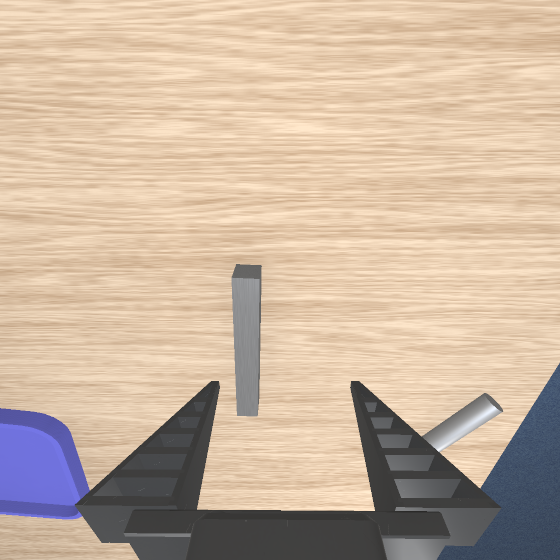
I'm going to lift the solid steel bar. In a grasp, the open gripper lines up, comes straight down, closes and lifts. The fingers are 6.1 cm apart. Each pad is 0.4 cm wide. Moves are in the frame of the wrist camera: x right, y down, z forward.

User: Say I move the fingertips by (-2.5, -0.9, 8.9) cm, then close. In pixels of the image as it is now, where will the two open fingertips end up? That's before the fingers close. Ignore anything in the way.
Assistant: (212, 329) and (289, 329)

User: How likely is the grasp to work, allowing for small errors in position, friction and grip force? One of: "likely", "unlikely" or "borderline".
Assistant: likely
